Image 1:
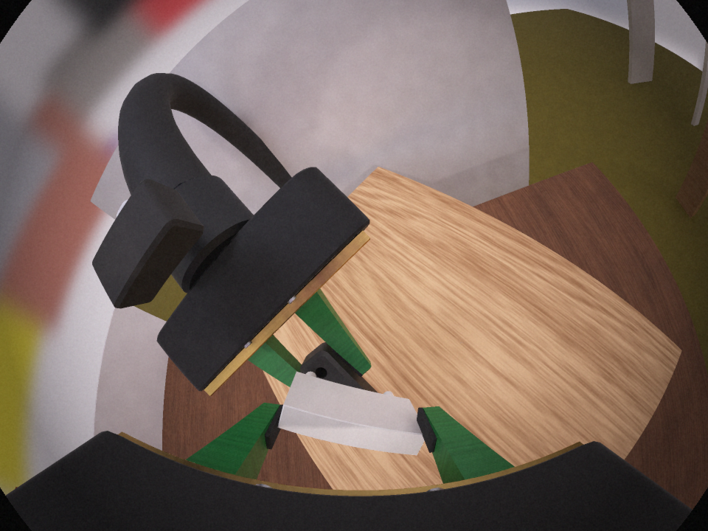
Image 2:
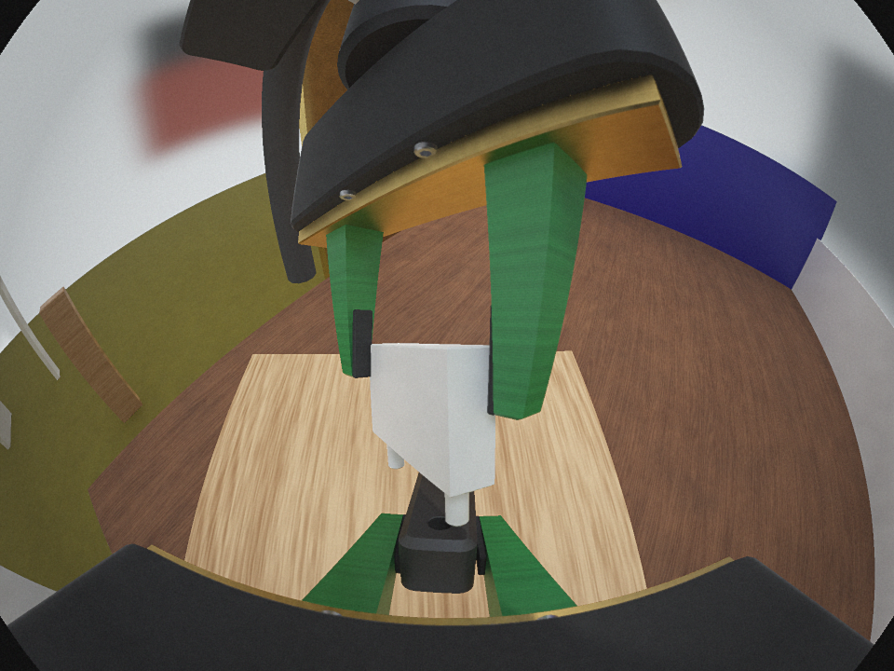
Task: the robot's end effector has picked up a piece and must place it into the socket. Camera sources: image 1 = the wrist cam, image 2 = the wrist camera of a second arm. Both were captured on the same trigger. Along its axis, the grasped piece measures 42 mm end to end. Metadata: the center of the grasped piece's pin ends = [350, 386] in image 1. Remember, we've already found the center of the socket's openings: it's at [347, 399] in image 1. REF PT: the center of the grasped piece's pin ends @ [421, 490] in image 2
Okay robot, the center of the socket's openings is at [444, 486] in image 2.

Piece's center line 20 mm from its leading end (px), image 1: [351, 406]
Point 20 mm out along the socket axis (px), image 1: [346, 420]
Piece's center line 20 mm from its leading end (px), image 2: [418, 424]
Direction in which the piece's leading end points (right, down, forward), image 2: [0.02, 1.00, 0.00]
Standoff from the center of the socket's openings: 1.3 mm
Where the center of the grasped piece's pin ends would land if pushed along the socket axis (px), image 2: [421, 493]
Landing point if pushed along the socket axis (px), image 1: [350, 385]
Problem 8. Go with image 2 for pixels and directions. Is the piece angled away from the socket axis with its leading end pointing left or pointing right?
Right
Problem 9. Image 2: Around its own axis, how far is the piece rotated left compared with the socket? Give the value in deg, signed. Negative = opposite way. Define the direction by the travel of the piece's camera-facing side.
-32
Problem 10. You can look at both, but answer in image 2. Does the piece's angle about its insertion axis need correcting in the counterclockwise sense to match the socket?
No.
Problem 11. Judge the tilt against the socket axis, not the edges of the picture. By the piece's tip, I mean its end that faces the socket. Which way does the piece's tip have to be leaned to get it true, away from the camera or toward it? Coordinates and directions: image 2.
Away
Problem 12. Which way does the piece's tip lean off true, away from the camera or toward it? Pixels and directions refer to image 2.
Toward
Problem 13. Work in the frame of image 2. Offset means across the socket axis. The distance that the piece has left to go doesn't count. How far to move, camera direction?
5.0 mm away from the camera.
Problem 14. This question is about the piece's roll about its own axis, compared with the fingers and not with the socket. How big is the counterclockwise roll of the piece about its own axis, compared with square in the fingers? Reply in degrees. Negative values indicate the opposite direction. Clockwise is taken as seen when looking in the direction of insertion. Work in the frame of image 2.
-16
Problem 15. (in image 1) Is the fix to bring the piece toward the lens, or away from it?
Away from the lens, 8.4 mm.
